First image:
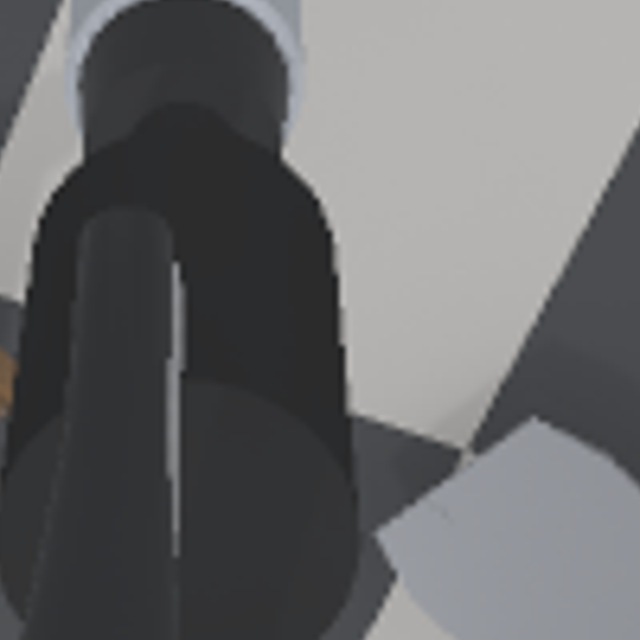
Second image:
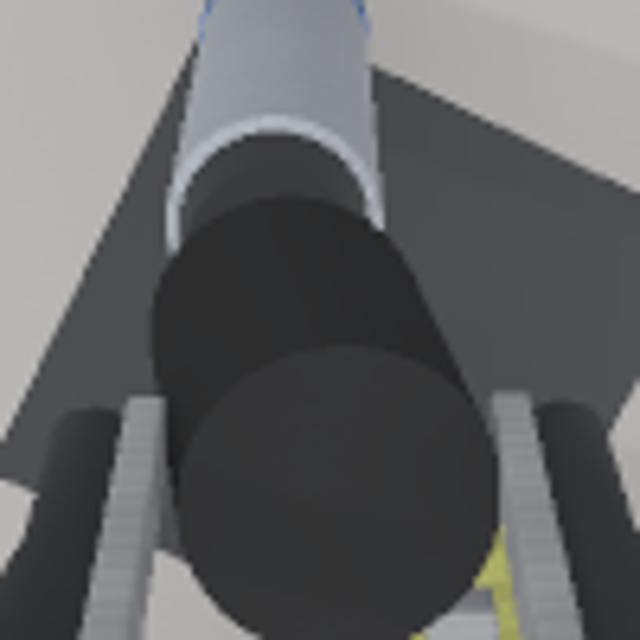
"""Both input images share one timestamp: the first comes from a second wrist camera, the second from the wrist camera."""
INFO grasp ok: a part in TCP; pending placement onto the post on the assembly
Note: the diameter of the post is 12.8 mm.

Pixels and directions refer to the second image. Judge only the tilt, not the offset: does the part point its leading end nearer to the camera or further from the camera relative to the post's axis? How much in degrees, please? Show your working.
Leading end at (286, 328)
30 mm back along its center line: (340, 503)
If it were straight, that would be at (280, 500)
The difference has a component of 0.7 px further from the camera
At about 19.1 px/mm, that's 0.7 / 19.1 = 0.0 mm
Its back end leans asin(0.0 / 30) = 0° that way
Final answer: 0°
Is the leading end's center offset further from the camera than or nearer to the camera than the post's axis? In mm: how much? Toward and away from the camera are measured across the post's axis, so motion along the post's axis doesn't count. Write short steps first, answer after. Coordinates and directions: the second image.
The second image: leading end at (286, 328), post at (271, 279)
The first image: leading end at (183, 266), post at (181, 196)
Let g be the gap along the axis, d the offset away from the second image's camera, and s the offset to the right in the second image
s ≈ 1.0 mm
In the second image it looks 2.8 mm out along the axis: 0.27 g + 0.96 d - 0.01 s = 2.8
In the first image it looks 3.7 mm out along the axis: 0.47 g - 0.05 d - 0.88 s = 3.7
Solving: g = 9.8 mm, d = 0.2 mm
Final answer: 0.2 mm further
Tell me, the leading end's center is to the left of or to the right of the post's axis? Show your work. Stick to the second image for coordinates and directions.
Leading end at (286, 328), post at (271, 279)
Gap along the axis ≈ 9.8 mm
Pushed straight on, it lands at (287, 283)
Its miss has a component of 16.7 px to the right
Scale that way ≈ 16.05 px/mm
Offset = 16.7 / 16.05 = 1.0 mm
Final answer: right
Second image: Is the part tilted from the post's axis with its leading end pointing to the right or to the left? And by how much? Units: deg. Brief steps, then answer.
Leading end at (286, 328)
30 mm back along its center line: (340, 503)
If it were straight, that would be at (280, 500)
The difference has a component of 59.6 px to the right
At about 20.29 px/mm, that's 59.6 / 20.29 = 2.9 mm
Its back end leans asin(2.9 / 30) = 6° that way, so its leading end points to the left
Final answer: 6° left
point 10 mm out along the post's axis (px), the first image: (180, 285)
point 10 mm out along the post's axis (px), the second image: (269, 324)
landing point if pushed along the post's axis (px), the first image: (185, 179)
